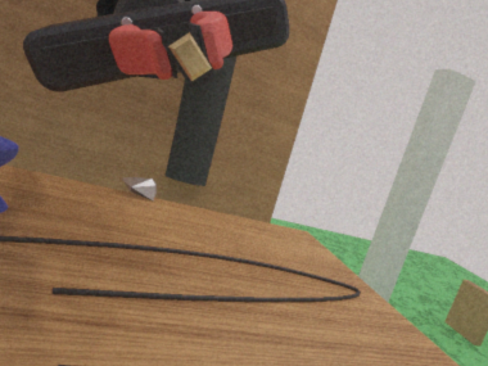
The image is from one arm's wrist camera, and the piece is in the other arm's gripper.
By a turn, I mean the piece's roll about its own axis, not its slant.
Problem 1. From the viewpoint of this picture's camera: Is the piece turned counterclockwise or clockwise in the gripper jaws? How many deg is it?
20° counterclockwise
